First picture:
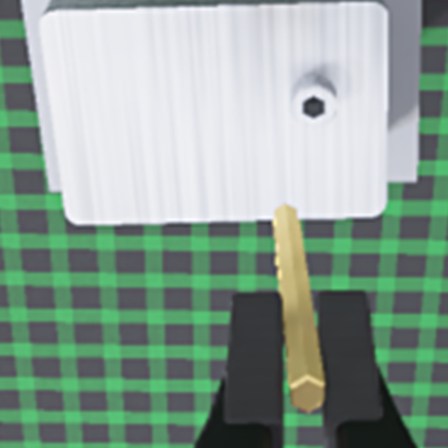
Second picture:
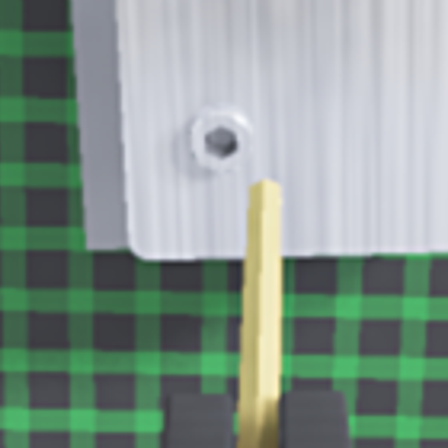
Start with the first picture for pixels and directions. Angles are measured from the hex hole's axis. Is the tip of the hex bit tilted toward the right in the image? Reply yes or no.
no
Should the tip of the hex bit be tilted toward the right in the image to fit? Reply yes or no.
yes
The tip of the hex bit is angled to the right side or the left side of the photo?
It is angled to the left side.
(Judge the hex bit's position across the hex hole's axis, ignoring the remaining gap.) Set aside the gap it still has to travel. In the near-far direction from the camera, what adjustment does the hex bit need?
Move it nearer the camera.
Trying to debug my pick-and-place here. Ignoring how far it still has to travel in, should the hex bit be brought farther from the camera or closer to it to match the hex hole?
Closer
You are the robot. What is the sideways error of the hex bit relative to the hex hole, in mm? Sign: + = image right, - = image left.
-5.7 mm
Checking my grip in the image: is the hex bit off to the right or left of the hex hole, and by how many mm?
Left, 5.7 mm
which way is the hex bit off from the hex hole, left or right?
left
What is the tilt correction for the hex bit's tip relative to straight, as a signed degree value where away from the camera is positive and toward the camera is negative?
-16°
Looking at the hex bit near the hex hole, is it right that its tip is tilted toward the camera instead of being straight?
No
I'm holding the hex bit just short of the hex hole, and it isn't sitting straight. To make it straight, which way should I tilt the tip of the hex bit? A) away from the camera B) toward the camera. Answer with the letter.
B
